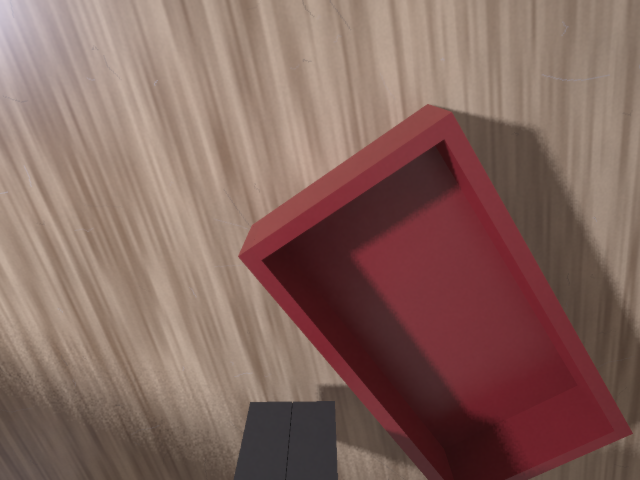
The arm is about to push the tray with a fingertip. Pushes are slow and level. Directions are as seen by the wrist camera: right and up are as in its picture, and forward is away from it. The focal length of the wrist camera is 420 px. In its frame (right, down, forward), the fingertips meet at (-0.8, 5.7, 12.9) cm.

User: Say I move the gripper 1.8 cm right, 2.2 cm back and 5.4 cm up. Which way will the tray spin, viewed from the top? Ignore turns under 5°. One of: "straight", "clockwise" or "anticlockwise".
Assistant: clockwise

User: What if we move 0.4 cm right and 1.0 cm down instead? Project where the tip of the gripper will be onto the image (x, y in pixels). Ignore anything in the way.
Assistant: (308, 457)

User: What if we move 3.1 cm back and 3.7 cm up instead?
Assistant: (286, 325)

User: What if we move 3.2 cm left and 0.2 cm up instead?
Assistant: (190, 420)
